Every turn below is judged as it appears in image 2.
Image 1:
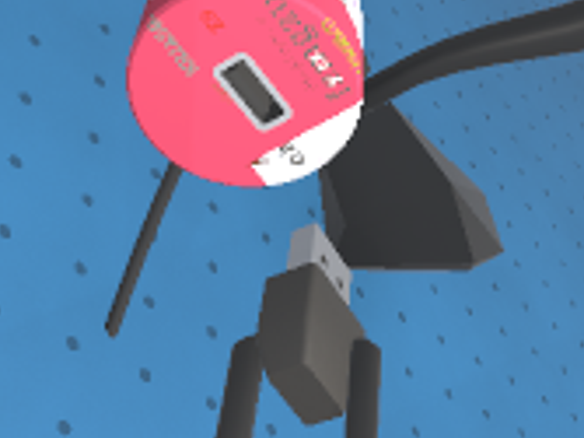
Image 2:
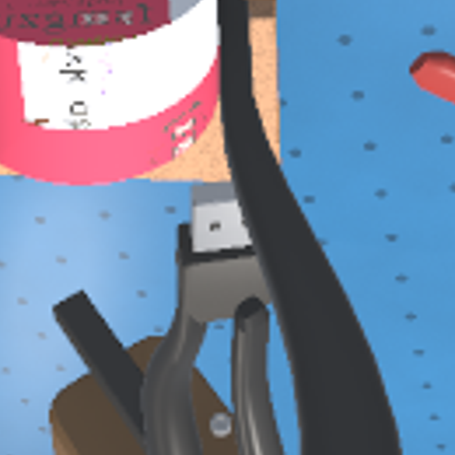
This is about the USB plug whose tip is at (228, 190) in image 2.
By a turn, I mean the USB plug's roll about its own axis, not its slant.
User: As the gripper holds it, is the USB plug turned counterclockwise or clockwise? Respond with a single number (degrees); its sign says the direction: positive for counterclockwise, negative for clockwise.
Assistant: -26.3

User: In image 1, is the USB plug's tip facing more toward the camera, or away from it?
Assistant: away
